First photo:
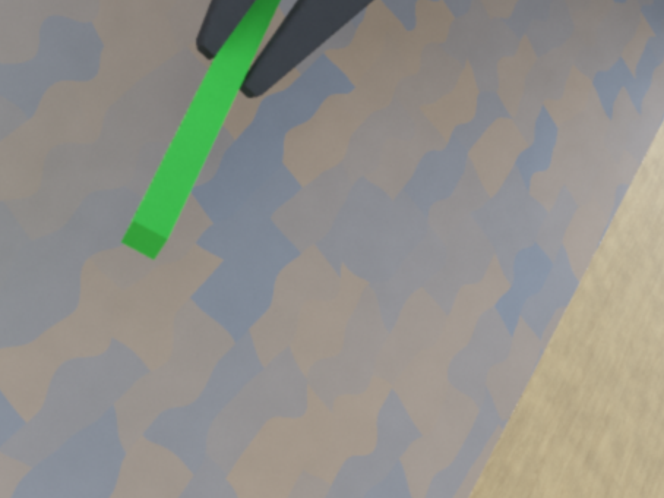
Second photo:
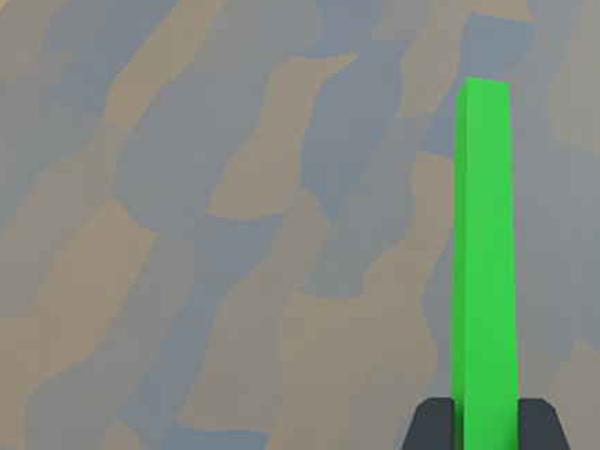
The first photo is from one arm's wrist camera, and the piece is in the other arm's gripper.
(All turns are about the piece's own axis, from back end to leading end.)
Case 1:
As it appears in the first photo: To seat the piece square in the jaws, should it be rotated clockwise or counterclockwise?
clockwise
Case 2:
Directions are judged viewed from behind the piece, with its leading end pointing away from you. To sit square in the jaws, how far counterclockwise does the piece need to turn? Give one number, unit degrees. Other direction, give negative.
17
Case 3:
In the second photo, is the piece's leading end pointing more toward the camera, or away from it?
away
